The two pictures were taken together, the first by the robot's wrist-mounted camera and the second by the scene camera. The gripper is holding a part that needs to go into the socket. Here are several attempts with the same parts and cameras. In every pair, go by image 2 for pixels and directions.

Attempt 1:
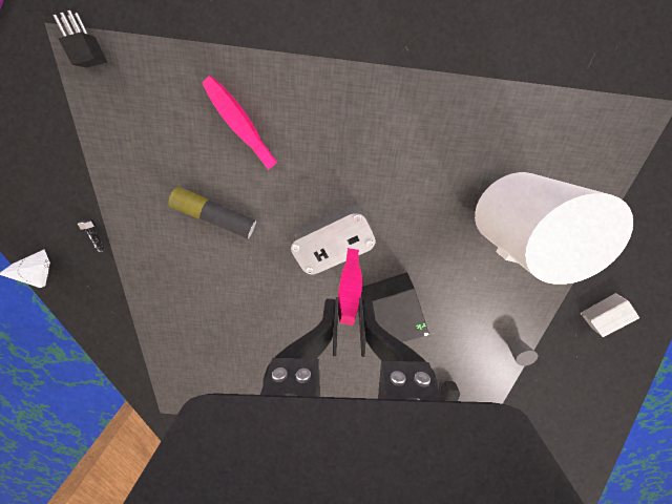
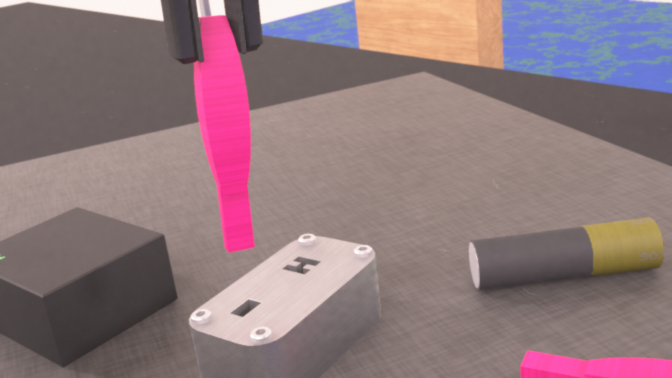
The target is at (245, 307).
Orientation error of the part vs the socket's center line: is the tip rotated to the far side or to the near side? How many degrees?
near side, 6.8 degrees
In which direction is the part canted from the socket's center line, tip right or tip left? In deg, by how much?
left, 2.8 degrees
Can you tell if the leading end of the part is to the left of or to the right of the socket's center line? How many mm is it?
right, 1 mm
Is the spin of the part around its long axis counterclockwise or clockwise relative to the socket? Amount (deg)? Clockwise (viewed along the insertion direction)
clockwise, 34.6 degrees
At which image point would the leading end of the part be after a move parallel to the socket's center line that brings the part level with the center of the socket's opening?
(250, 306)

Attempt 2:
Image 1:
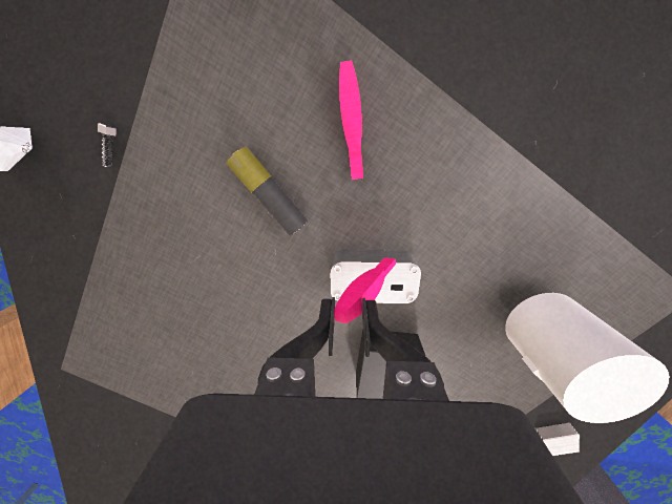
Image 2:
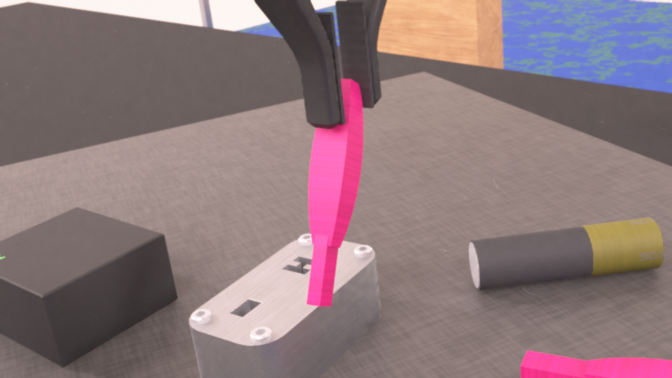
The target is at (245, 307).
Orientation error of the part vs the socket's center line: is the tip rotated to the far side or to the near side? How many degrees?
near side, 26.3 degrees
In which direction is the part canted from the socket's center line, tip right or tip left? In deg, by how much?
left, 16.3 degrees
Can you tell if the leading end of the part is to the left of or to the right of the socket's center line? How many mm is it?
right, 22 mm
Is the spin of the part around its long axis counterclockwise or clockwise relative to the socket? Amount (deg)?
counterclockwise, 9.3 degrees
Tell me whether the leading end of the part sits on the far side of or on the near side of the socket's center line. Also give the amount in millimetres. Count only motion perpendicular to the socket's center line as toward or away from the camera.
near side, 10 mm
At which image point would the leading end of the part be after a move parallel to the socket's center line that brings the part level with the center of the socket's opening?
(320, 312)

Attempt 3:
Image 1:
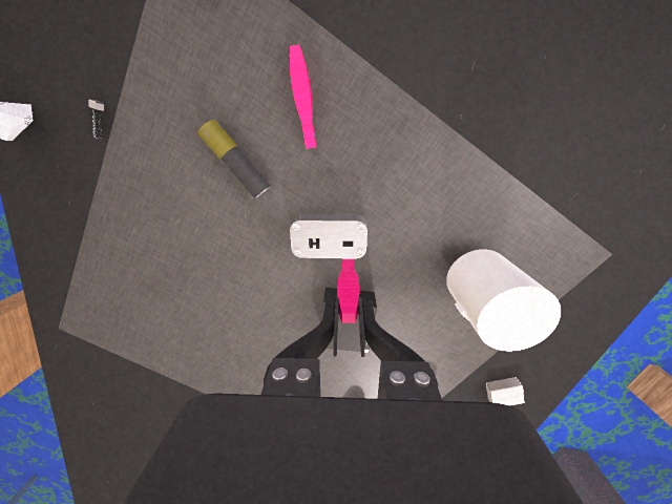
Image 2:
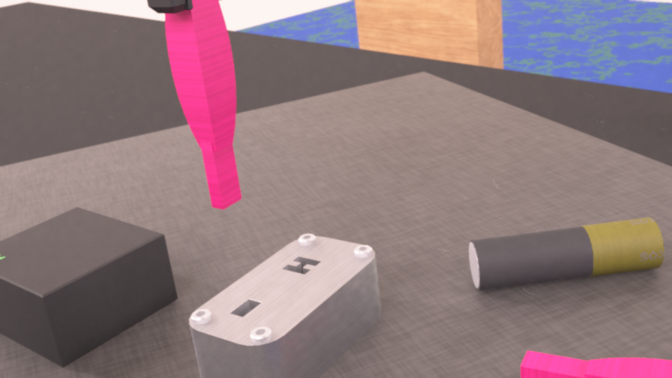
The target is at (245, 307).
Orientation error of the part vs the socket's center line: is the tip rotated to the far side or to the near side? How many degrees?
0.0 degrees
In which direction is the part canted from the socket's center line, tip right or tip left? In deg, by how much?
0.0 degrees
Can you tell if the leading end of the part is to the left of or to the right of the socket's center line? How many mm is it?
0 mm
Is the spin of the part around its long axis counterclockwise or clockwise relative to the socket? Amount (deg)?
0.0 degrees
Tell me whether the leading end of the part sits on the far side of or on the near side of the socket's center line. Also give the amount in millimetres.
0 mm
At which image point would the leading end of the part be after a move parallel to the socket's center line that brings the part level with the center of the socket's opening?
(245, 307)

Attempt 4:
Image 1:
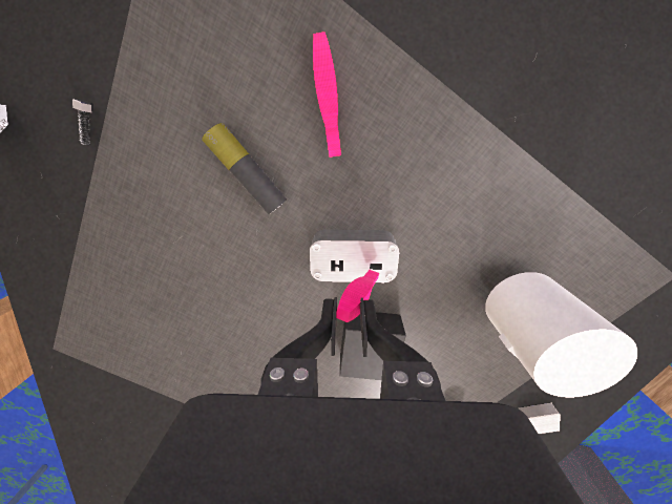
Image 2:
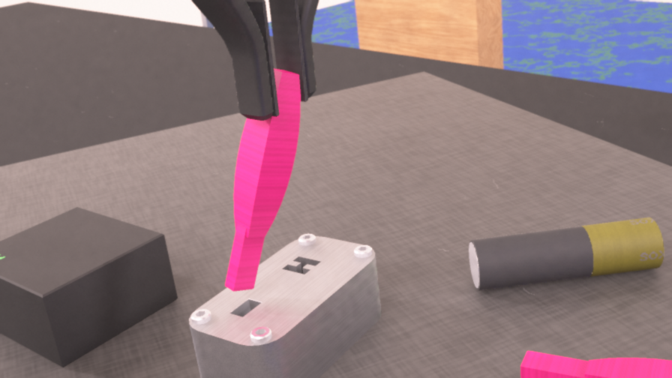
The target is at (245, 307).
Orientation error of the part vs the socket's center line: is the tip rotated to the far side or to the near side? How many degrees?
near side, 6.4 degrees
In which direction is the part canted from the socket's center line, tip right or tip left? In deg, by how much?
left, 20.4 degrees
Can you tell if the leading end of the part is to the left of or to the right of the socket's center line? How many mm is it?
left, 1 mm
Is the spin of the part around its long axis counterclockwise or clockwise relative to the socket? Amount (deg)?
clockwise, 11.4 degrees
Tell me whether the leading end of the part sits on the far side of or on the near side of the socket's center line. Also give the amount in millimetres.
far side, 4 mm
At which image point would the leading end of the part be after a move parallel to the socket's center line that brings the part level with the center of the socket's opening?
(241, 302)
